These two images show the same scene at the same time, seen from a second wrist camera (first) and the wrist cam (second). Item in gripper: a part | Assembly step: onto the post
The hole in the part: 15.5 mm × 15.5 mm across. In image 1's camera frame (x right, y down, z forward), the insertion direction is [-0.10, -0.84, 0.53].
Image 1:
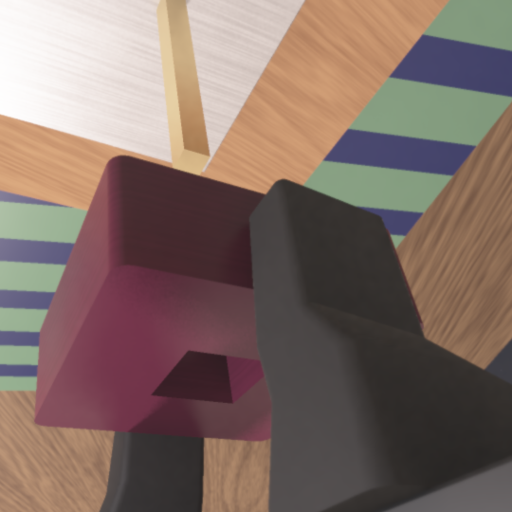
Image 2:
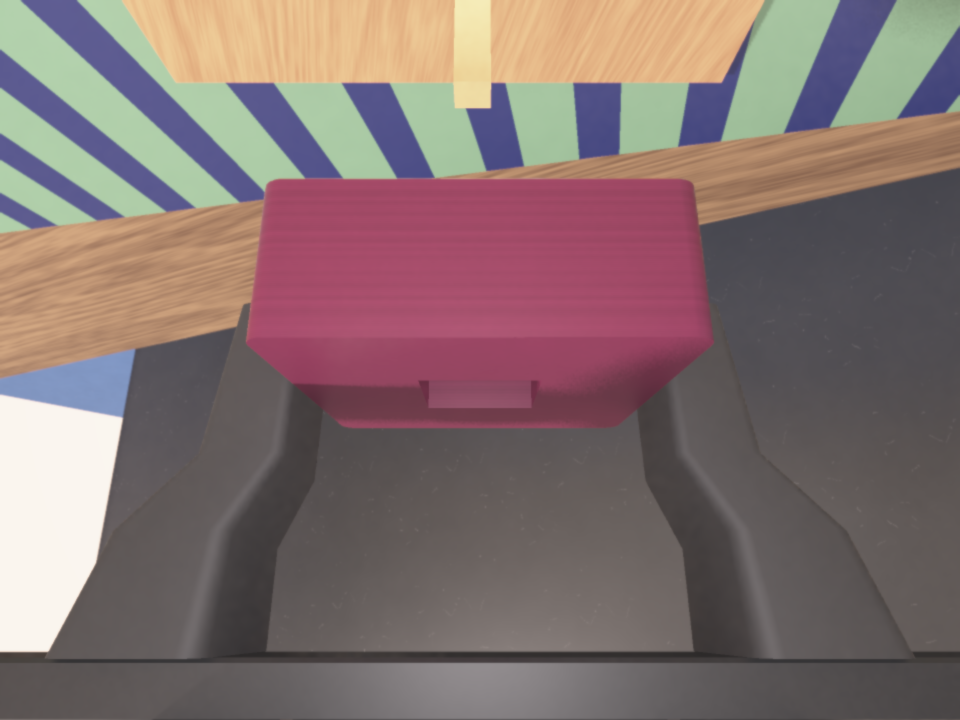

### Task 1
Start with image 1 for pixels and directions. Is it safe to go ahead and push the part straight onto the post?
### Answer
Yes. It's lined up and straight, so guide it straight on.
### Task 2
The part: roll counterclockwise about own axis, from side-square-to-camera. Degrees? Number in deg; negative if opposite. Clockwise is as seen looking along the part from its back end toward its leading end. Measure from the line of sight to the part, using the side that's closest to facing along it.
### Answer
-29
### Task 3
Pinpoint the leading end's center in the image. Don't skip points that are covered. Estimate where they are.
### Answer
[201, 286]
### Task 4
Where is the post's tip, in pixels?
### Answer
[191, 163]
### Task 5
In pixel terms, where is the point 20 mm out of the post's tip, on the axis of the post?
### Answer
[200, 234]
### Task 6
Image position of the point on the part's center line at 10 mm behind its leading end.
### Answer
[207, 334]
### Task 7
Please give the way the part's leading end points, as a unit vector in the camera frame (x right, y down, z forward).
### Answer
[-0.10, -0.84, 0.53]
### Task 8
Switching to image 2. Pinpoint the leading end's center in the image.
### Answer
[479, 273]
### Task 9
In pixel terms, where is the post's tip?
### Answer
[472, 94]
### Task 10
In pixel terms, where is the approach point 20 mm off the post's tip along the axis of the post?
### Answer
[471, 199]
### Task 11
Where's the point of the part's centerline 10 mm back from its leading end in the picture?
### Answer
[479, 337]
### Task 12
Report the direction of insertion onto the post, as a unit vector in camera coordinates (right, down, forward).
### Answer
[0.00, -0.95, 0.30]
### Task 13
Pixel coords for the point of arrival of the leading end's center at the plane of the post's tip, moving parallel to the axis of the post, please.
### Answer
[479, 86]
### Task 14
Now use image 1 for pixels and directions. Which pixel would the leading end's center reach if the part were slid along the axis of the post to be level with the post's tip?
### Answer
[185, 156]
